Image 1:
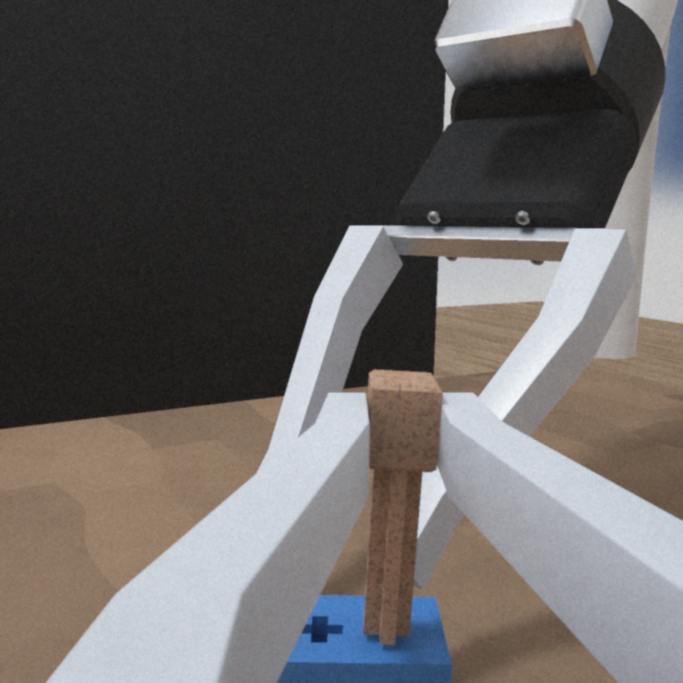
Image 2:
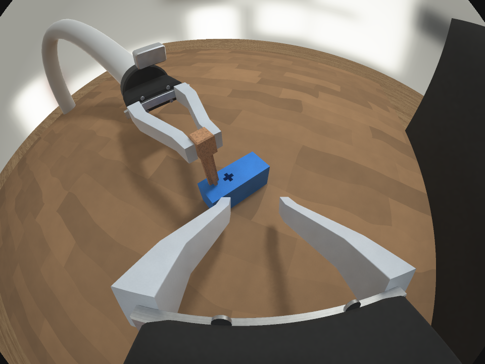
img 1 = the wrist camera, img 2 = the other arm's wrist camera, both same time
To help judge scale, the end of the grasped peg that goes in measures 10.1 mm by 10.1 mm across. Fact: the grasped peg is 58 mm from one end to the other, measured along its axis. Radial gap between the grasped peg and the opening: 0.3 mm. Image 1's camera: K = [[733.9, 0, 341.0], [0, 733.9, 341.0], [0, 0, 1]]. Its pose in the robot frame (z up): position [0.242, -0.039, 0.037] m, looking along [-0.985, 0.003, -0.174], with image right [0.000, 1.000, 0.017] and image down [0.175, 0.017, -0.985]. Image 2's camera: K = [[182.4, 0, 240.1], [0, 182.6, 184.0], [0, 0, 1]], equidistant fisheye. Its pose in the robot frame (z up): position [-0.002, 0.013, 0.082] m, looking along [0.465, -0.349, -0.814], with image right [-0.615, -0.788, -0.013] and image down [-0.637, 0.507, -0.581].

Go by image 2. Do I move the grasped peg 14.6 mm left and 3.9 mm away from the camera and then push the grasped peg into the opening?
No. That move goes the wrong way. Swing the grasped peg's upper end 2° right, pivoting on its leading end. Shift the grasped peg 14.6 mm right and 3.9 mm away from the camera. Then slide it straight in.
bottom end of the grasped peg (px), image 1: (385, 631)
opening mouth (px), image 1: (319, 629)
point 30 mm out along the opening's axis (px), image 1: (321, 503)
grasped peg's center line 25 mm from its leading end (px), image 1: (393, 526)
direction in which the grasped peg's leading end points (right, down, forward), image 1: [-0.06, 0.98, 0.18]
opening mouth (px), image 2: (228, 177)
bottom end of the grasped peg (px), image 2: (213, 181)
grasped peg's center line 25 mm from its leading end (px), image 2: (208, 164)
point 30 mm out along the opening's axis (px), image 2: (226, 155)
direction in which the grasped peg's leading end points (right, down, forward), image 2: [0.05, 0.56, 0.82]
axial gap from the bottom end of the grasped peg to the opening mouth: 1.5 mm
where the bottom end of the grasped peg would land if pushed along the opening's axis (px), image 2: (213, 182)
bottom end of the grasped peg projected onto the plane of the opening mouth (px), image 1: (385, 638)
